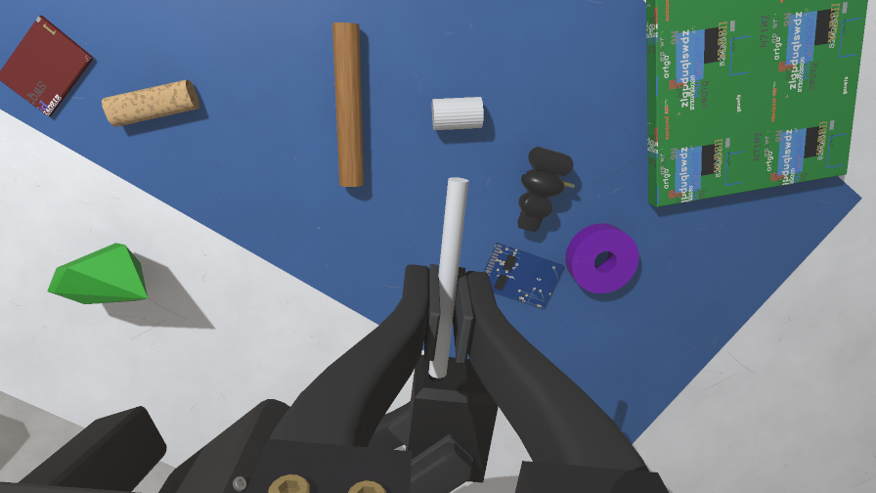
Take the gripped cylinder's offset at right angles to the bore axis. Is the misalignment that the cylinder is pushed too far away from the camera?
No
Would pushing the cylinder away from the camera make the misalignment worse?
No
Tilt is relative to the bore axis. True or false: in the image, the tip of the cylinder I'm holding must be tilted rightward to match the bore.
False
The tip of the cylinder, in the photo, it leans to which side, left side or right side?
right
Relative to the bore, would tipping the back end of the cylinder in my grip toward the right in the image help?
Yes
